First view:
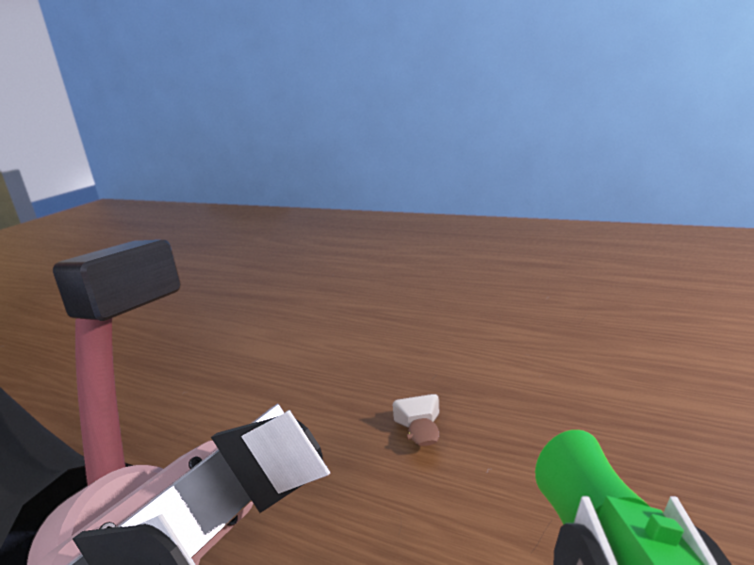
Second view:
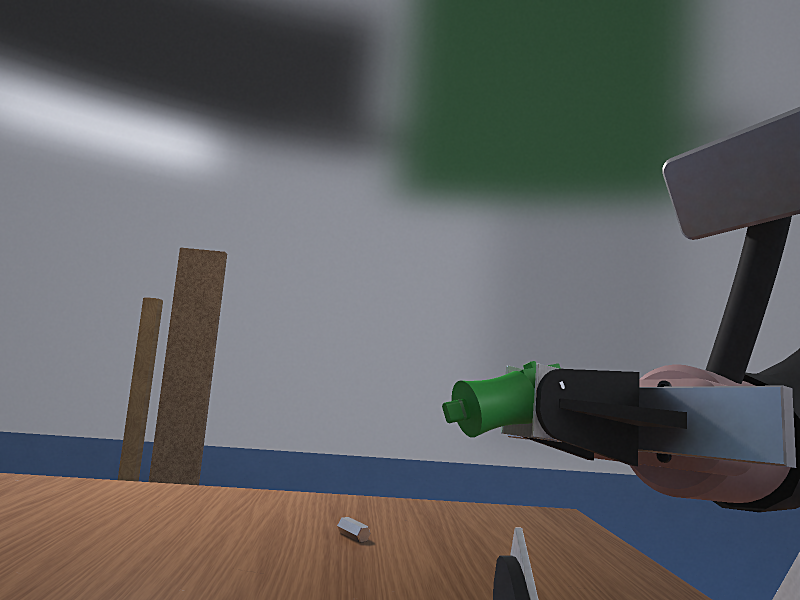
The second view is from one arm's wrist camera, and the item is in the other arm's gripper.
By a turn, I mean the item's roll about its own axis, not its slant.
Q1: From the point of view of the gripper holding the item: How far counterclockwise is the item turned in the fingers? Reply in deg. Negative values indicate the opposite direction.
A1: -16
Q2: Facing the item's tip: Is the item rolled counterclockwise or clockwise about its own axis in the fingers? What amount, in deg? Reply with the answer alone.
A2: 16° counterclockwise
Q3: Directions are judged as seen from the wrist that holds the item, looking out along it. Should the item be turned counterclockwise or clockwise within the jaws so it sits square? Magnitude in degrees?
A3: 16° counterclockwise
